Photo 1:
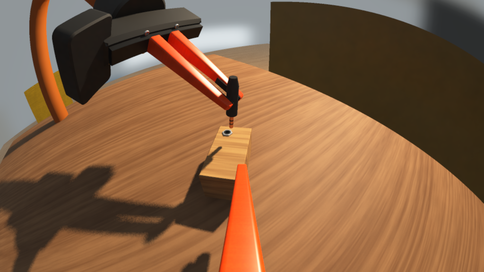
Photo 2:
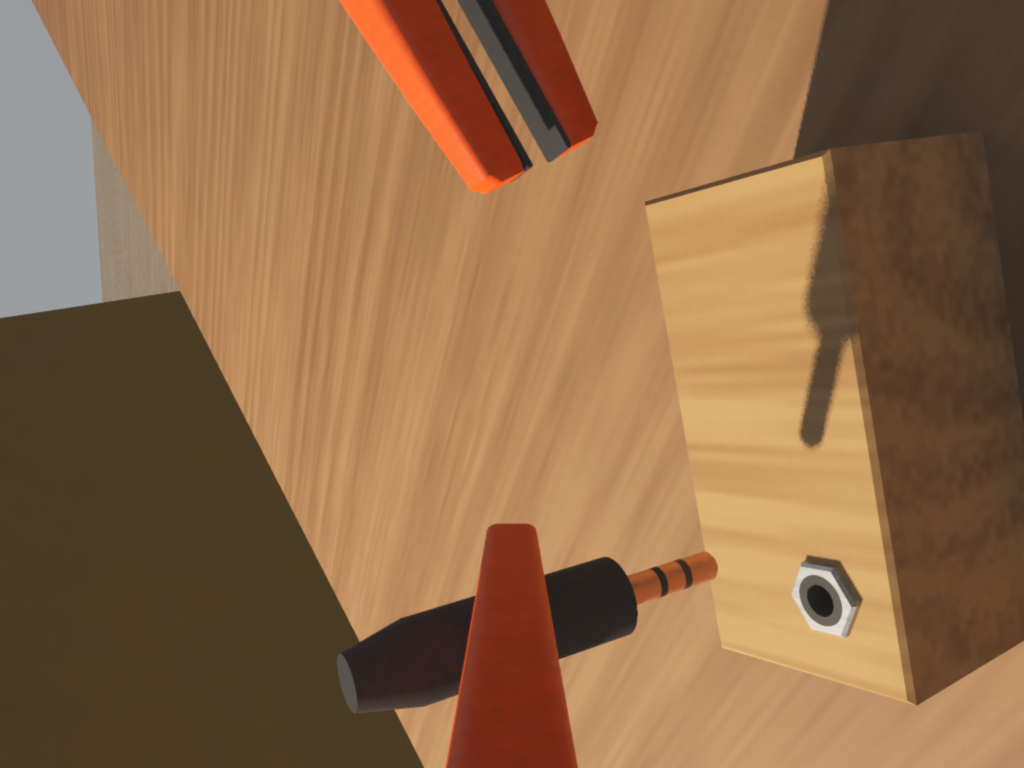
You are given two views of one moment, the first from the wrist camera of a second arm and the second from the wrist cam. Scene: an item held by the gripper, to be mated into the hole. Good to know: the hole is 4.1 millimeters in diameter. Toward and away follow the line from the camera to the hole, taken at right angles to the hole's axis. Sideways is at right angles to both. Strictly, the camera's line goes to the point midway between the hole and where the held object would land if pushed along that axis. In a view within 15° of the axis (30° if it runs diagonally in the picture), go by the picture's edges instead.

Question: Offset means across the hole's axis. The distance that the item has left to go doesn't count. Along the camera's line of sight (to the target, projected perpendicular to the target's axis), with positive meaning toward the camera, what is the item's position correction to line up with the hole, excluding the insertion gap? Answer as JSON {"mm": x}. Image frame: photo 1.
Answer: {"mm": -8.4}
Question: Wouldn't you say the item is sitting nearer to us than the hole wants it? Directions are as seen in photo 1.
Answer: Yes
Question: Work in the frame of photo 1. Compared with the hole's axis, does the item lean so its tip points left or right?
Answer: Left
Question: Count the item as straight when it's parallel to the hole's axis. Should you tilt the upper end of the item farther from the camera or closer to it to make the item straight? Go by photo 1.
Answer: farther
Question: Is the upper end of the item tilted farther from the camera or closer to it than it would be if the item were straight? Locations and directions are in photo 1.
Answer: closer
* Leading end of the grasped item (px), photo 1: (231, 127)
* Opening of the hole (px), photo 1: (227, 132)
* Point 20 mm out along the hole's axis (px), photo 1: (225, 113)
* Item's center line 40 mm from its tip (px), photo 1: (232, 84)
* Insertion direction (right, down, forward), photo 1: [0.02, 0.78, 0.62]
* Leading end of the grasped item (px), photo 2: (711, 564)
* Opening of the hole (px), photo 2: (820, 600)
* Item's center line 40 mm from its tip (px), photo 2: (402, 665)
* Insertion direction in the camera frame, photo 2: [0.83, -0.20, 0.51]
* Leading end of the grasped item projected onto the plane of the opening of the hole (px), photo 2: (774, 538)
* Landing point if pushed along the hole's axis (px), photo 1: (231, 137)
